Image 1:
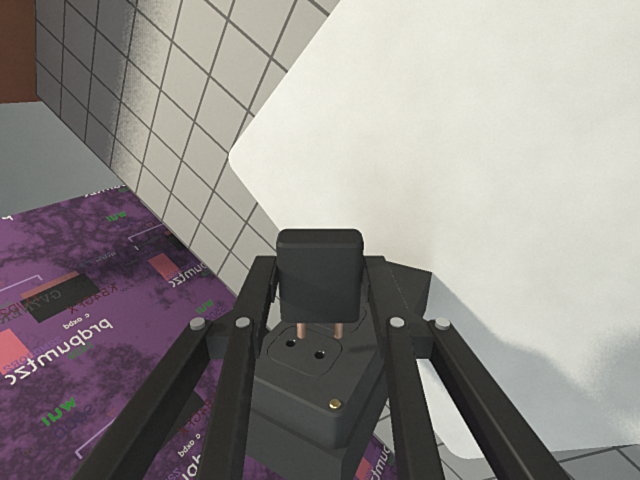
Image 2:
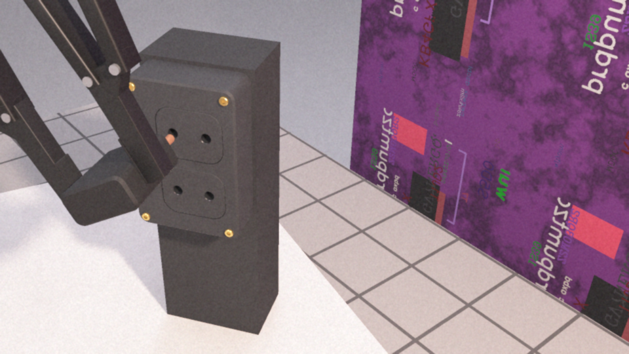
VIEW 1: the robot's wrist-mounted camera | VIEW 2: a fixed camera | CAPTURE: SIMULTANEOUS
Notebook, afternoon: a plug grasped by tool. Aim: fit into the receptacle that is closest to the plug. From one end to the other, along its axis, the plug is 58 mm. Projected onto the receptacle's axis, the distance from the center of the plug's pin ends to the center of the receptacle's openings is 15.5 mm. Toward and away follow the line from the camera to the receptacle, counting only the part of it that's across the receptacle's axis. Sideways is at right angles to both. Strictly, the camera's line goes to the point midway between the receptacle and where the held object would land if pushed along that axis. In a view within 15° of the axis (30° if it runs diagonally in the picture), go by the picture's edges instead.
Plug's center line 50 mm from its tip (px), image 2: (106, 193)
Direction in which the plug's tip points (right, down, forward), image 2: [0.26, -0.51, 0.82]
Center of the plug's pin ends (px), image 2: (156, 142)
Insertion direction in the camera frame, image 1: [0.00, 0.90, 0.44]

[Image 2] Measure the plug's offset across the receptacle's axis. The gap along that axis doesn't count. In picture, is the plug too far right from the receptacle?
No
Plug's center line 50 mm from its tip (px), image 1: (320, 251)
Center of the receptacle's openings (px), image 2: (189, 136)

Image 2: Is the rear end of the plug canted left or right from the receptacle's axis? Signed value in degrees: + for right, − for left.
0.0

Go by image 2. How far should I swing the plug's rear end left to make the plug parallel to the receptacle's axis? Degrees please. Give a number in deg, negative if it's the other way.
0.0
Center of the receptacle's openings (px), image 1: (304, 348)

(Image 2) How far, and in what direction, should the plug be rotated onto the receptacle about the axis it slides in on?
28.7 degrees clockwise

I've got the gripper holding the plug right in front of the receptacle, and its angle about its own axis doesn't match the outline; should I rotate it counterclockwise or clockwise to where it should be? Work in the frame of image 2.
Rotate it 28.7° clockwise.
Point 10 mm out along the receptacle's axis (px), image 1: (304, 335)
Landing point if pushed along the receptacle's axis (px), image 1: (320, 358)
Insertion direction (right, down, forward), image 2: [0.26, -0.51, 0.82]
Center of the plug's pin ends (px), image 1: (320, 336)
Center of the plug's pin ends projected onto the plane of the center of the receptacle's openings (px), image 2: (170, 129)
